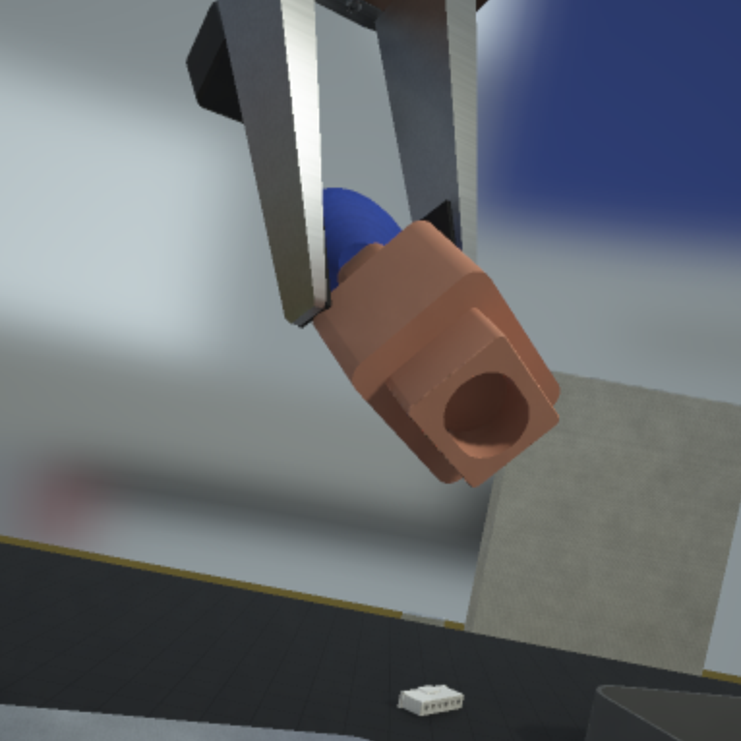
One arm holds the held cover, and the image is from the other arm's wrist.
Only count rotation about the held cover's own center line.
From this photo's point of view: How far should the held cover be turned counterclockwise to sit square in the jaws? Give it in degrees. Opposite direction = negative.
29
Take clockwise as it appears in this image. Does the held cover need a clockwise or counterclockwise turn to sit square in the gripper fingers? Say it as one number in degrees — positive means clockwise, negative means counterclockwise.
-29
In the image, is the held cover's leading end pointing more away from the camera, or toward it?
toward
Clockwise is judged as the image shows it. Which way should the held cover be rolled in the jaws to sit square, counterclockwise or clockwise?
counterclockwise
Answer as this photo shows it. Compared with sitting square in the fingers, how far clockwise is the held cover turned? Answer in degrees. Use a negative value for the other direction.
29
